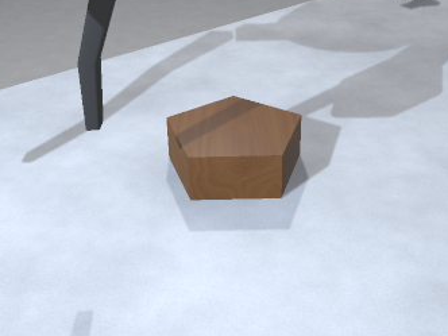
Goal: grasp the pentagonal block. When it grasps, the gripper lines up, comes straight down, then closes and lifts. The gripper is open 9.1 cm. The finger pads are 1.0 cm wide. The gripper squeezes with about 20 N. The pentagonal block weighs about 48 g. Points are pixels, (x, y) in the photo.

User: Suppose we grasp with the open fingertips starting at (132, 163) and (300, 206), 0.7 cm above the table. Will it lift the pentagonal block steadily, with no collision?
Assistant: No
